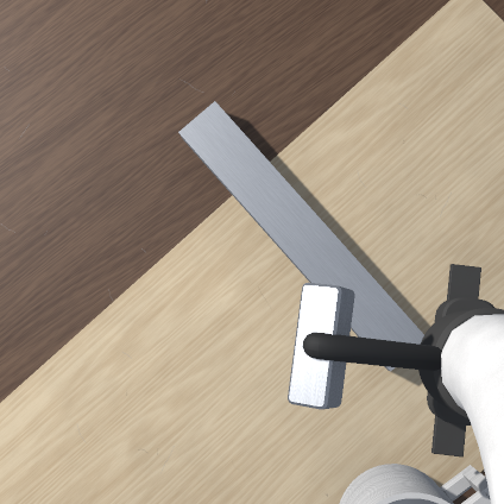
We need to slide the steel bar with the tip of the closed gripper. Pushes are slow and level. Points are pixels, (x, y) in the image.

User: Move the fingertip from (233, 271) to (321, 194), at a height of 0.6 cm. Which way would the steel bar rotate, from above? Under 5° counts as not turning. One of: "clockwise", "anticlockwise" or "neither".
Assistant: clockwise
